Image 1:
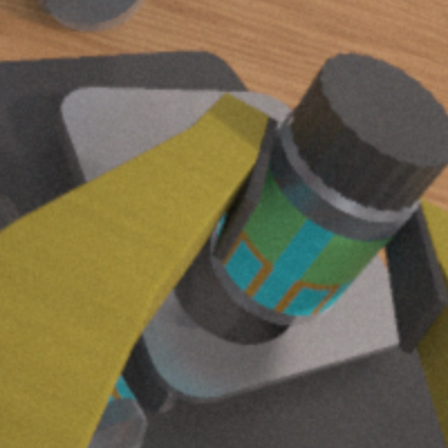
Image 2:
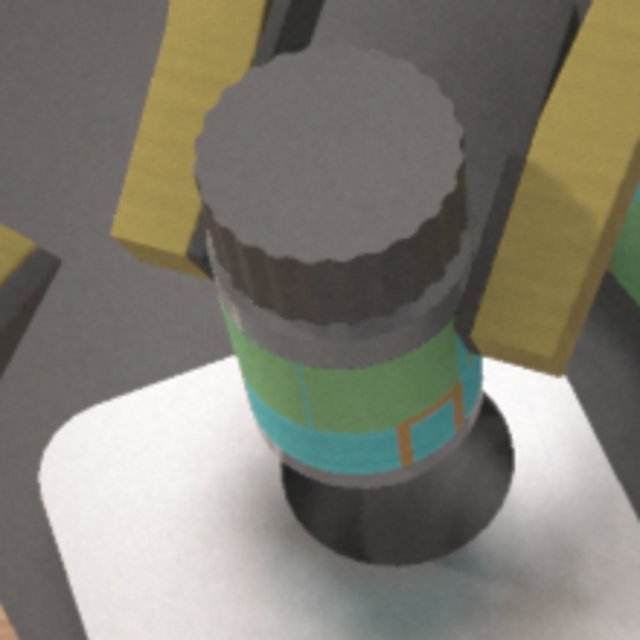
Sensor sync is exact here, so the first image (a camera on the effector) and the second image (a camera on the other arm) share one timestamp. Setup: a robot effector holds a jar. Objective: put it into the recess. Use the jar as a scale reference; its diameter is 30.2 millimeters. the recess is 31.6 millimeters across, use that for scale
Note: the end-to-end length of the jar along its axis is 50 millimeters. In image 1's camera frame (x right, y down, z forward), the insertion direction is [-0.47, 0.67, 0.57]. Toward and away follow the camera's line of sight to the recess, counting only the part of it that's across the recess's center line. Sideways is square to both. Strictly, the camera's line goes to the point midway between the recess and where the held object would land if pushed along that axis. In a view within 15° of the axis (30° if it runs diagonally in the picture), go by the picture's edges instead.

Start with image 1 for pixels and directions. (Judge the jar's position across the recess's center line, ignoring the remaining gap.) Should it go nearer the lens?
No

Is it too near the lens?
Yes

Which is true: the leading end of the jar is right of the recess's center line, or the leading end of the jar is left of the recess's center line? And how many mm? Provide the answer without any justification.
4.6 mm right

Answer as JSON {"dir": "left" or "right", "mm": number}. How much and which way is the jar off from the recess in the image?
{"dir": "right", "mm": 4.6}
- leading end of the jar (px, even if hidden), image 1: [271, 269]
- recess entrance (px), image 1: [236, 282]
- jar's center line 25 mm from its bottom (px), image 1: [325, 196]
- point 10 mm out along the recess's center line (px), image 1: [254, 257]
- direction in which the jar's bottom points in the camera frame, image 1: [-0.47, 0.67, 0.57]
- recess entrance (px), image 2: [397, 459]
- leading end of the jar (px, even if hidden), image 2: [367, 391]
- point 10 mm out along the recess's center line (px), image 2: [391, 423]
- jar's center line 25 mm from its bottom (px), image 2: [349, 284]
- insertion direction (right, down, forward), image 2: [0.05, 0.48, 0.87]
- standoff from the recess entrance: 11.8 mm
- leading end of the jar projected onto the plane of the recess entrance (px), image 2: [374, 435]
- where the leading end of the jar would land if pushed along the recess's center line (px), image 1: [249, 298]

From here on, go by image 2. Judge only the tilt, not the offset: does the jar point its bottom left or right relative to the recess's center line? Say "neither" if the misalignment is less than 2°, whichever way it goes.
neither
